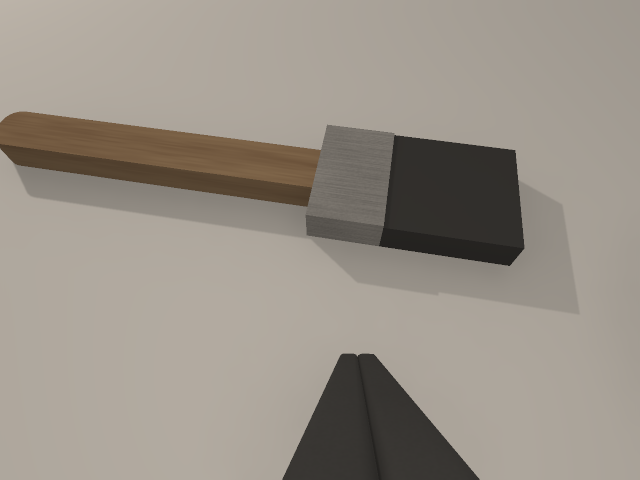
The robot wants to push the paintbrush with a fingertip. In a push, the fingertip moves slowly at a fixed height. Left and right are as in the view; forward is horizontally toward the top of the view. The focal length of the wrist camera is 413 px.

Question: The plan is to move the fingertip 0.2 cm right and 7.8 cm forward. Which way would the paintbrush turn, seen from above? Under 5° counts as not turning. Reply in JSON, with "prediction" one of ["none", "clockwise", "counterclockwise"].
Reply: {"prediction": "counterclockwise"}

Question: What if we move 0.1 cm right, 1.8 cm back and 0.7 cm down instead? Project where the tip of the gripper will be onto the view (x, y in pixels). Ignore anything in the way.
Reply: (362, 440)

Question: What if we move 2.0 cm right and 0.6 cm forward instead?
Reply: (425, 344)
